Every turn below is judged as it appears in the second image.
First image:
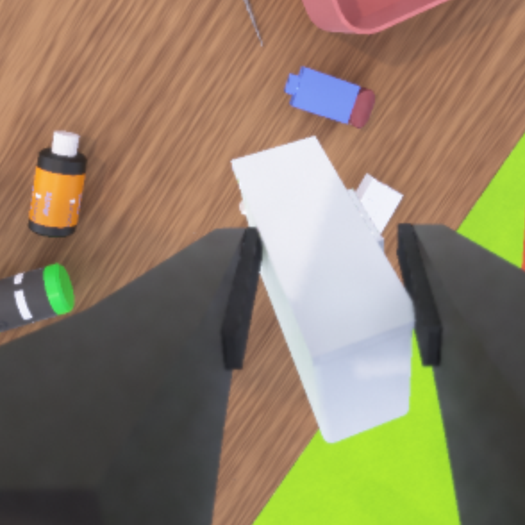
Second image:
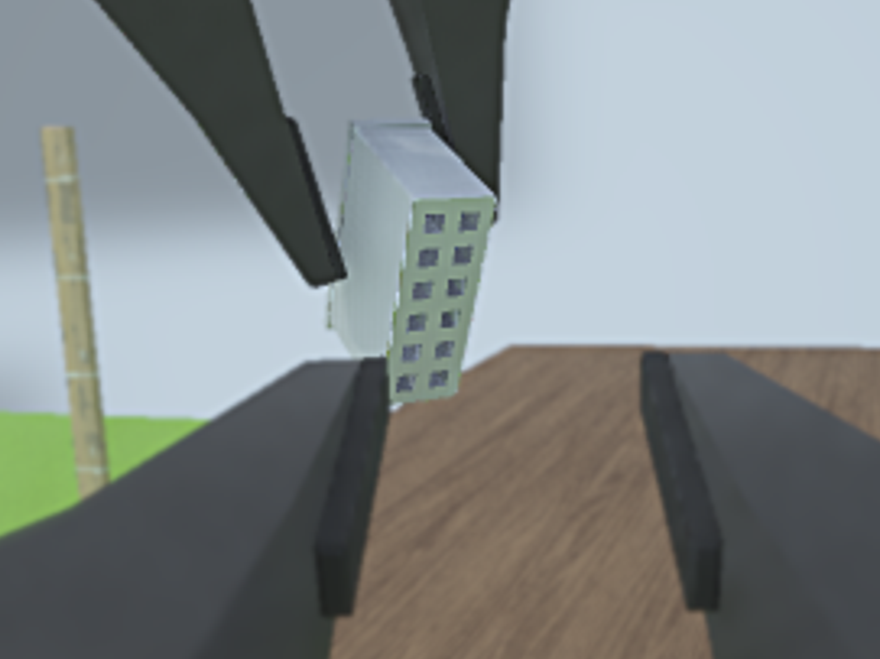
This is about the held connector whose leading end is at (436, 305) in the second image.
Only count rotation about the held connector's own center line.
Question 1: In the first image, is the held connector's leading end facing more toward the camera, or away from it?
Away

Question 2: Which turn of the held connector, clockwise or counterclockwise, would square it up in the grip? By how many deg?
Counterclockwise, 20°

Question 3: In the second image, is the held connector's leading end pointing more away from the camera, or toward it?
Toward
